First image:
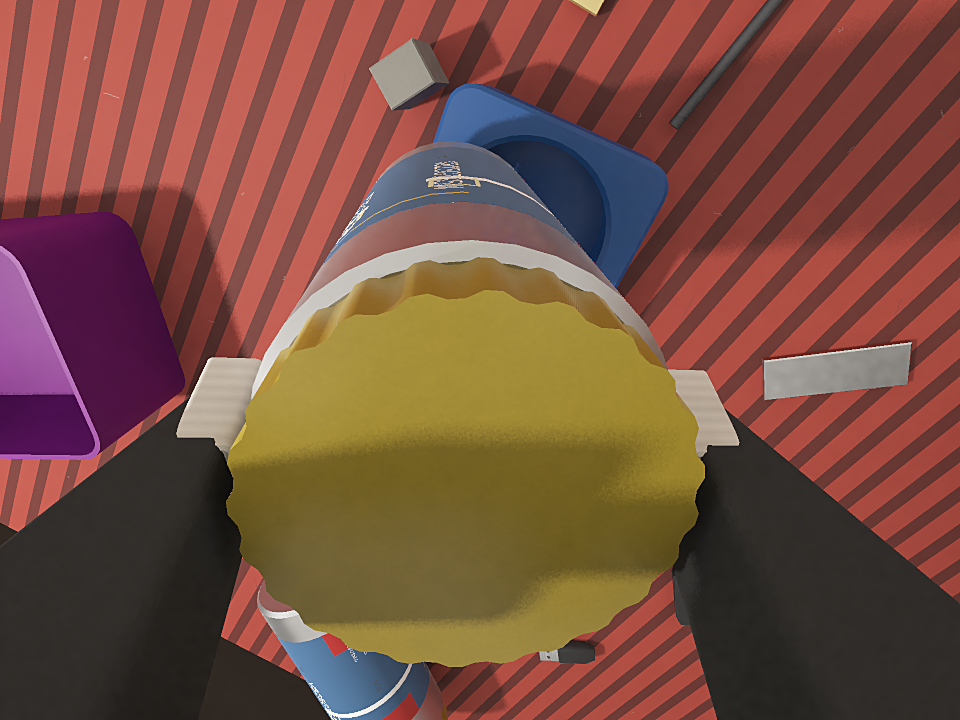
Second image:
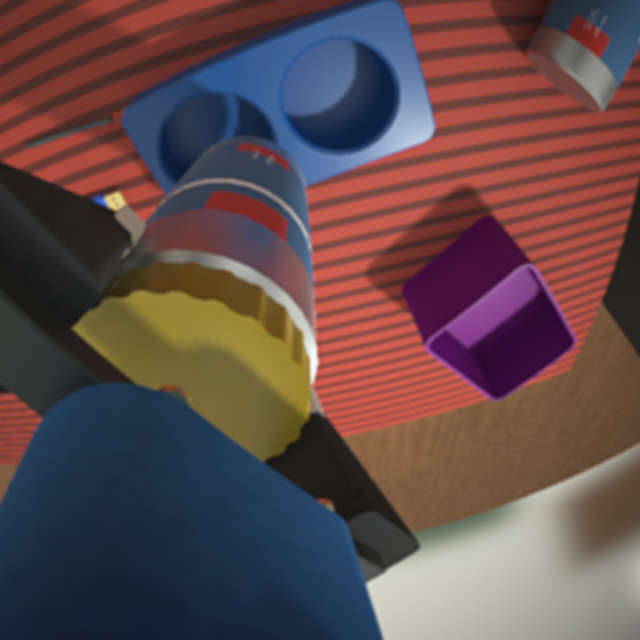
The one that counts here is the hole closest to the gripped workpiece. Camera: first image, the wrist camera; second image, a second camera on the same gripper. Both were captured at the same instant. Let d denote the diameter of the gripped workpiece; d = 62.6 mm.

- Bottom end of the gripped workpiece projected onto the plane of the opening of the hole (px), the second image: (245, 177)
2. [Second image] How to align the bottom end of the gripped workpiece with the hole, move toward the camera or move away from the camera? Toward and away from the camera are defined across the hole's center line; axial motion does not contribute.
Toward
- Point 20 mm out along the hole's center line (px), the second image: (215, 163)
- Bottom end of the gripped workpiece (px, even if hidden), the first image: (451, 233)
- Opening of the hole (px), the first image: (521, 229)
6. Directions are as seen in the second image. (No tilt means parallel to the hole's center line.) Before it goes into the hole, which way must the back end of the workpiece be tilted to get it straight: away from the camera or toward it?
The back end must be tilted 9° away from the camera.
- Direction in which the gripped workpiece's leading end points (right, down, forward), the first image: [-0.06, -0.45, 0.89]
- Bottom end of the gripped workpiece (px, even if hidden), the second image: (247, 193)
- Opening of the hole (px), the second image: (216, 149)
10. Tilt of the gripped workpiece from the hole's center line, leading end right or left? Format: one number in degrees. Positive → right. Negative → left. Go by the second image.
8
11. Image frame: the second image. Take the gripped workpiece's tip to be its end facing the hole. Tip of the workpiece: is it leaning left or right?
Right.
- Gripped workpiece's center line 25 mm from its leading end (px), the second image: (241, 209)
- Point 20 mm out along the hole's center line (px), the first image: (517, 241)
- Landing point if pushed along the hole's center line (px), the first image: (461, 222)
